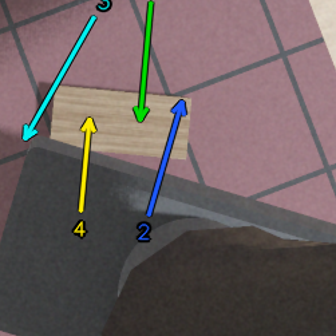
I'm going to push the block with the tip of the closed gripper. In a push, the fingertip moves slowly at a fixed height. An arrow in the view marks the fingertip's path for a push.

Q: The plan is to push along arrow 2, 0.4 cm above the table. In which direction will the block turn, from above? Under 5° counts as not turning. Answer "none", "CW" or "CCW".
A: CCW

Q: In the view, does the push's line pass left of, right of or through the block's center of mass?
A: Right of it

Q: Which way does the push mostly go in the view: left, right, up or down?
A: up

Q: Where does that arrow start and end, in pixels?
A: From (148, 214) to (181, 102)
